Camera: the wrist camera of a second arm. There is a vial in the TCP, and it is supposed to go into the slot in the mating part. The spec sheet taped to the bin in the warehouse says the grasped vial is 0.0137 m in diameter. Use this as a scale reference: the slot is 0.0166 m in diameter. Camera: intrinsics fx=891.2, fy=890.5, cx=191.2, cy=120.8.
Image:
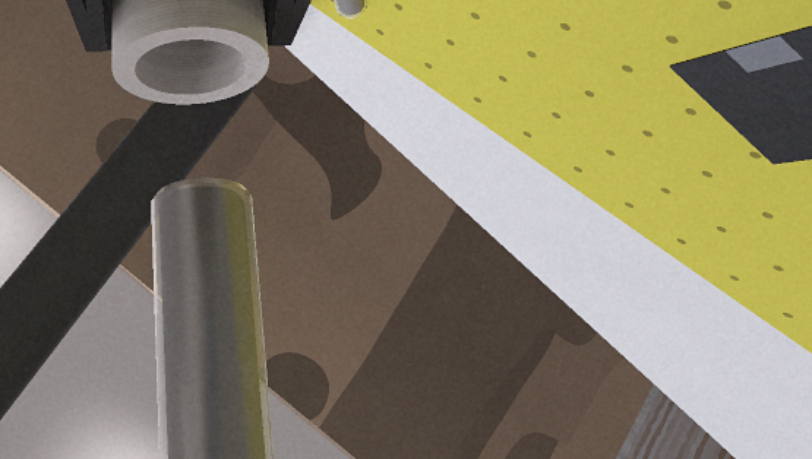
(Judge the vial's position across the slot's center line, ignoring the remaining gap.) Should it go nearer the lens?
No
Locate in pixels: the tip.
(201, 194)
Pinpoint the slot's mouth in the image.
(190, 68)
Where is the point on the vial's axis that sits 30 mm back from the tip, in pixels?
(214, 426)
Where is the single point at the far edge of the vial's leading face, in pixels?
(202, 210)
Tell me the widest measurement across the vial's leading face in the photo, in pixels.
90 px
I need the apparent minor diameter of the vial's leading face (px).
32 px
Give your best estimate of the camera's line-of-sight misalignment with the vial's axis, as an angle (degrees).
68.9 degrees
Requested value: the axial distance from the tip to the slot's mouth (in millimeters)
21 mm
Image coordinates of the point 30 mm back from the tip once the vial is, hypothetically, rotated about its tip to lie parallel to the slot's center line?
(214, 426)
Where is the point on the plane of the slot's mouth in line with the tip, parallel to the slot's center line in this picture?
(193, 62)
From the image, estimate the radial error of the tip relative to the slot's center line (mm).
2 mm
